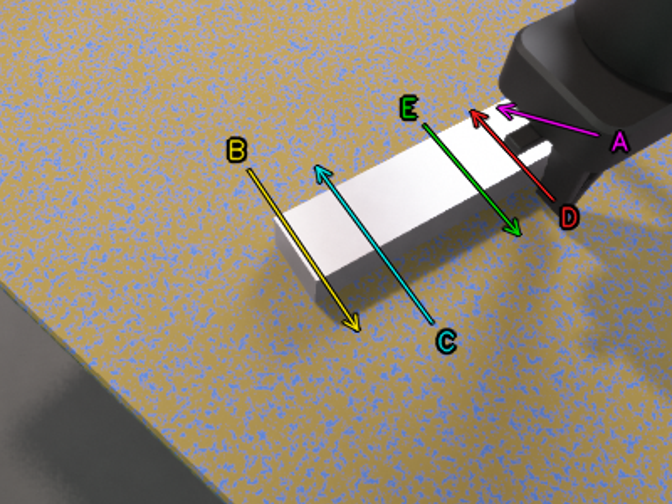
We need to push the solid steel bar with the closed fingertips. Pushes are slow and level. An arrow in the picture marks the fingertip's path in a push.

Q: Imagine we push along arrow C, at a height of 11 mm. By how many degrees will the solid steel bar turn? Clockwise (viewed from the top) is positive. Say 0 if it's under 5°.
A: 41
